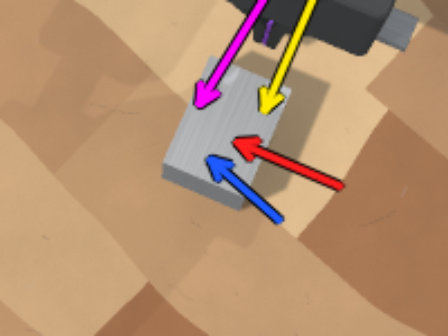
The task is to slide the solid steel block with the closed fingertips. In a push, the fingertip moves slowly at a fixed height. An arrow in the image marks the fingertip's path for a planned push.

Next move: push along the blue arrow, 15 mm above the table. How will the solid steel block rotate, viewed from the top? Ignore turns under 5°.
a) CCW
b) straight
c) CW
c
